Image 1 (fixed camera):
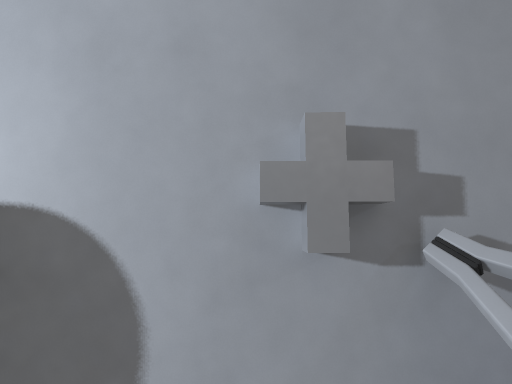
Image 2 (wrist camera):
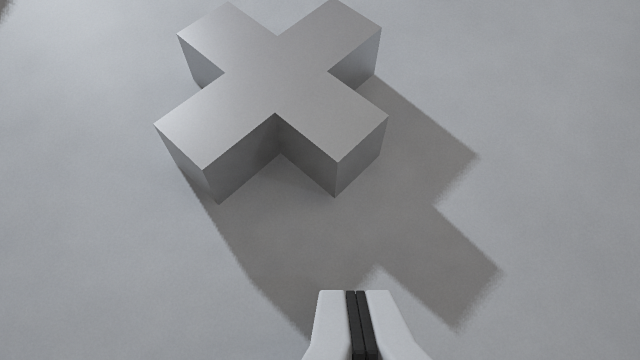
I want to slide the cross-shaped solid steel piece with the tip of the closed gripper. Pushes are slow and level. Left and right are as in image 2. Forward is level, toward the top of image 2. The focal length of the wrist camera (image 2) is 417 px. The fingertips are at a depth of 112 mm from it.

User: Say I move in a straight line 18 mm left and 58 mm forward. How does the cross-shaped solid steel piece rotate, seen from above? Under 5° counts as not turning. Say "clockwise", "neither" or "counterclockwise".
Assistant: counterclockwise
